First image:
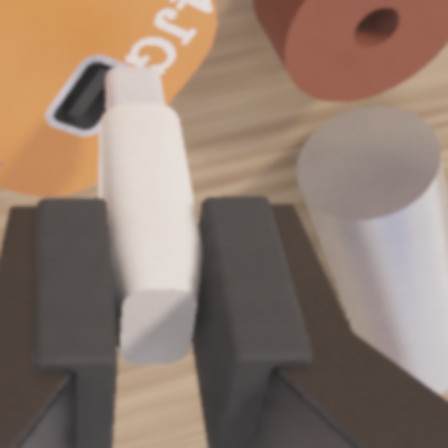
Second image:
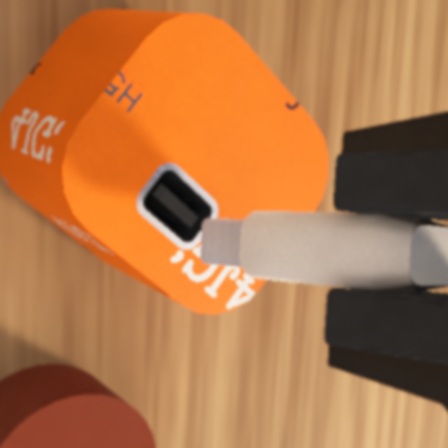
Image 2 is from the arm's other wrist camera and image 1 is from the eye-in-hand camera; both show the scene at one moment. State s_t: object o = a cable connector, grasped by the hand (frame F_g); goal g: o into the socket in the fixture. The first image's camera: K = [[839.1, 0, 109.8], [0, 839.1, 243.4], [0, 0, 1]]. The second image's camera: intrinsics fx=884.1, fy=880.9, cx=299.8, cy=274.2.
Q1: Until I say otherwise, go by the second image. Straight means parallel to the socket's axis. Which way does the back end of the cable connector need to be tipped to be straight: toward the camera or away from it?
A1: The back end needs to be tipped toward the camera.

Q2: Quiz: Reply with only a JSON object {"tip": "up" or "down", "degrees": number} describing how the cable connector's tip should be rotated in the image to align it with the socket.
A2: {"tip": "up", "degrees": 12}

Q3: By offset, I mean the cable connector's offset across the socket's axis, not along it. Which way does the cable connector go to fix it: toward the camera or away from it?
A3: Toward the camera, 6.2 mm.

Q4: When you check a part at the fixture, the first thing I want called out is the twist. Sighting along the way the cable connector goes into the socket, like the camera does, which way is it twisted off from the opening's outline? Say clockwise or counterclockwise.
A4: counterclockwise

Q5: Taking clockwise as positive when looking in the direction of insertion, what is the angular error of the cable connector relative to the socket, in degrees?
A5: -31°

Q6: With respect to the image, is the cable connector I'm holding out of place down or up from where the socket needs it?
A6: down

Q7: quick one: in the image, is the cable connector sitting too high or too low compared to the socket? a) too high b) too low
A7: b

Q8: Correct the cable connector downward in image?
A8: No
